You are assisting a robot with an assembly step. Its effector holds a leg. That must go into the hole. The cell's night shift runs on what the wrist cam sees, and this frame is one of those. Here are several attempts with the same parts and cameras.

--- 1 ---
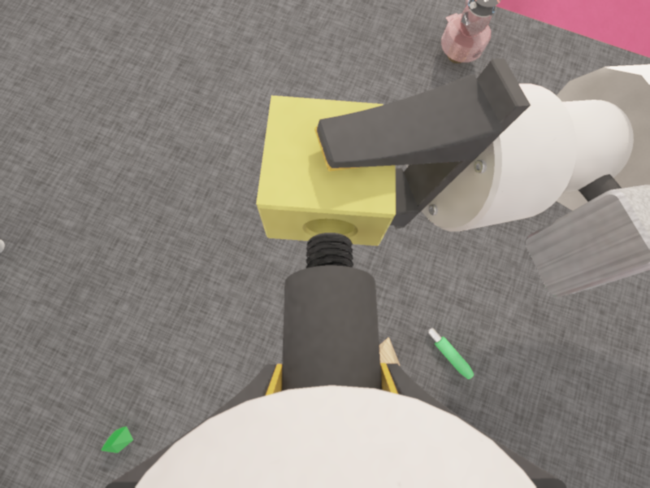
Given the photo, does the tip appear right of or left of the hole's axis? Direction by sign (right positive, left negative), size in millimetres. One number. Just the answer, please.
0.0

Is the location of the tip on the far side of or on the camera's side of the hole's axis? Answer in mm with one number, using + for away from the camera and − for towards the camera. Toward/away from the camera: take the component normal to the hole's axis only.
-4.2

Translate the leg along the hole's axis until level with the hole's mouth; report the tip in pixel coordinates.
[330, 225]

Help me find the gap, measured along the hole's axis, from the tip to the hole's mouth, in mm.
6.5 mm

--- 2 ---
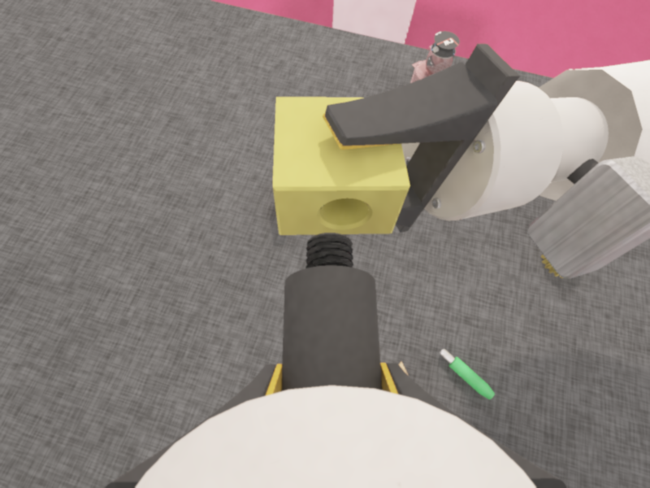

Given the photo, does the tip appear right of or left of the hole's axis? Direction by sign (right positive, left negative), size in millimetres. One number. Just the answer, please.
-6.0

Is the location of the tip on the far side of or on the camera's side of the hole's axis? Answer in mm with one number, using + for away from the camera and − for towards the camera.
-0.9

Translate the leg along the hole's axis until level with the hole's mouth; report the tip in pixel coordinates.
[327, 214]

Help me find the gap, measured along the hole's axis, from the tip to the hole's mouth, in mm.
11.7 mm

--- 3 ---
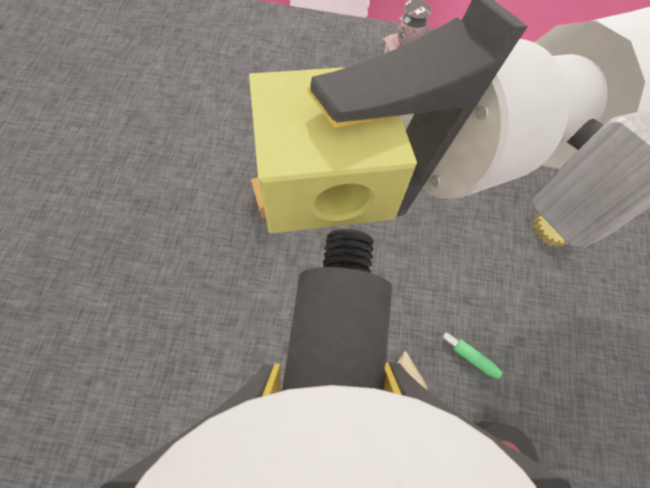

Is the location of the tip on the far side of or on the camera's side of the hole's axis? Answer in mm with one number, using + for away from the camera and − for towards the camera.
+9.8

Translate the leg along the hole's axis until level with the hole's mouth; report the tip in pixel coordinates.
[346, 219]

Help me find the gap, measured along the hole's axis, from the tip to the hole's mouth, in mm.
7.3 mm

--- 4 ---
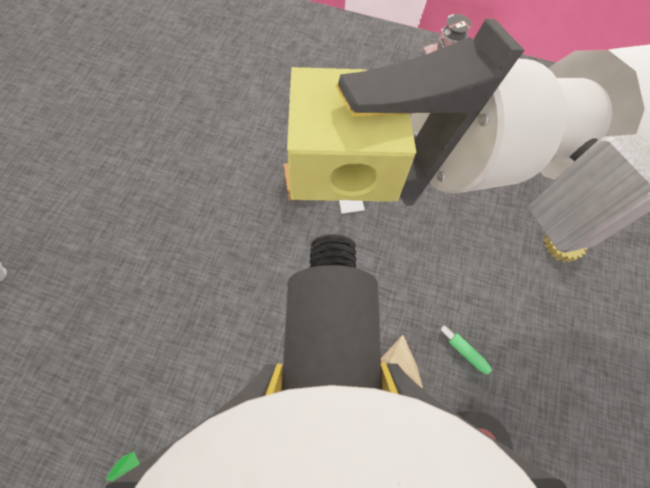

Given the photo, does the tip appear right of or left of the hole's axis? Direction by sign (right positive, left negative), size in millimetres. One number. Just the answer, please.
-8.3

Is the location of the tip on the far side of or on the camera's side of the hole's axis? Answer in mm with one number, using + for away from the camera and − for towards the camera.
-0.9

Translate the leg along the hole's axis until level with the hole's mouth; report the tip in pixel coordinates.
[331, 180]

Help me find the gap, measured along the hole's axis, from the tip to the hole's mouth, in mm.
27.7 mm

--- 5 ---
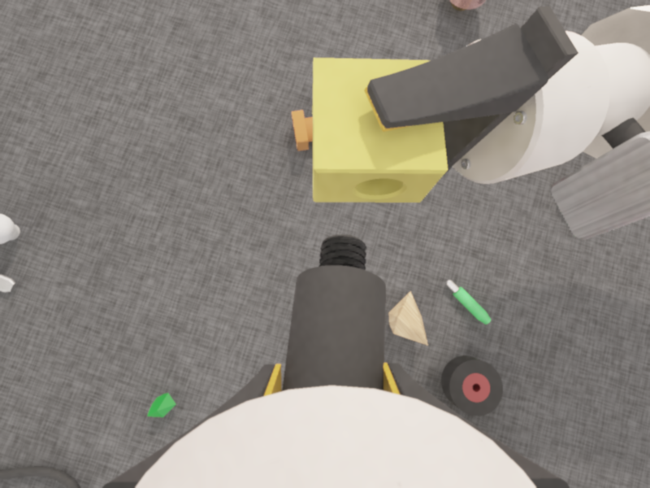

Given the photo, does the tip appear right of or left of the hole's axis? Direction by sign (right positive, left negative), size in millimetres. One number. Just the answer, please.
-13.4

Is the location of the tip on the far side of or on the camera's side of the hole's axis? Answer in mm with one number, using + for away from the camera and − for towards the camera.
-5.6

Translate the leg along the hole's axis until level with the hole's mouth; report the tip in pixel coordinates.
[342, 185]

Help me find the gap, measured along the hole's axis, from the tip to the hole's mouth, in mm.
22.2 mm

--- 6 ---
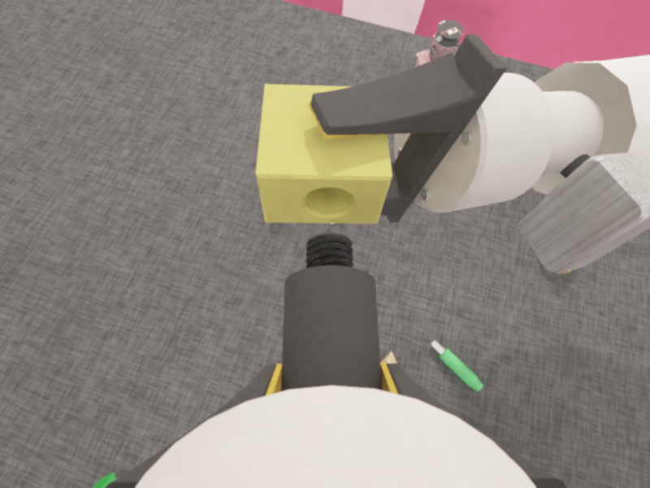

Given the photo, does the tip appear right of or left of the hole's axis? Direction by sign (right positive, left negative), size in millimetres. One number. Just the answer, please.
0.0

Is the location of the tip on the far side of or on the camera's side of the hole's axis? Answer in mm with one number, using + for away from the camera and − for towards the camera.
0.0

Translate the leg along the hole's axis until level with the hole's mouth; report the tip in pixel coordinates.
[328, 204]

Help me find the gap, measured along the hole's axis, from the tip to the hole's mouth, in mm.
16.0 mm

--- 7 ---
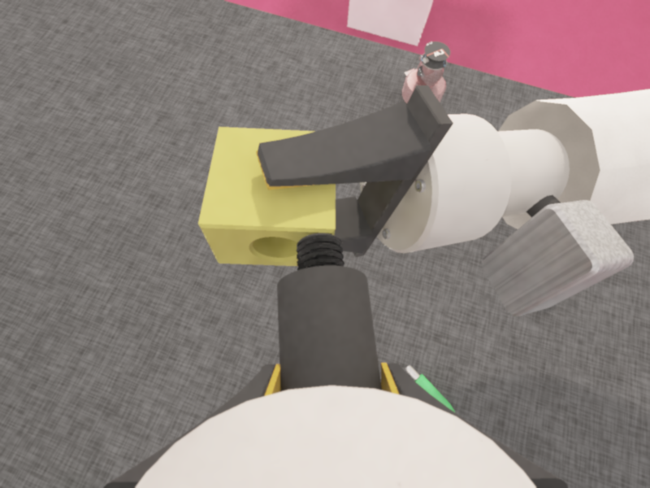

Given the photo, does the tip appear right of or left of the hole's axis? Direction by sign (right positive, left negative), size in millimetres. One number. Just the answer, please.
+14.7

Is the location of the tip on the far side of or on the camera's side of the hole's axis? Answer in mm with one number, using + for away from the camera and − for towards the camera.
-9.2

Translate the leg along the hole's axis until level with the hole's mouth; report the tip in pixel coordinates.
[319, 240]

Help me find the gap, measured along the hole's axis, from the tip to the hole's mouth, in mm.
1.2 mm

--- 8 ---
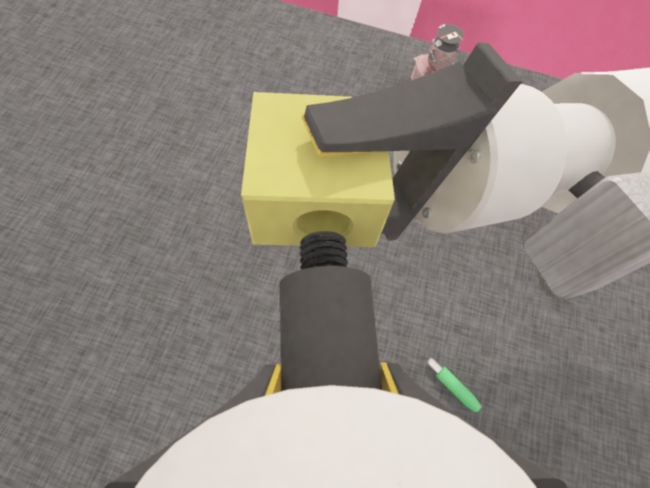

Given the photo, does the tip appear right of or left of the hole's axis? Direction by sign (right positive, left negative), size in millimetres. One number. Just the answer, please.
-0.1

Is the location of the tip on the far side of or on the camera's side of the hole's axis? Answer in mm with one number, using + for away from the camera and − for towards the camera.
+5.5

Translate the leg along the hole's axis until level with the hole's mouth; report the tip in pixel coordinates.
[322, 235]

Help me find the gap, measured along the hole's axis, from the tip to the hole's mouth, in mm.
2.2 mm
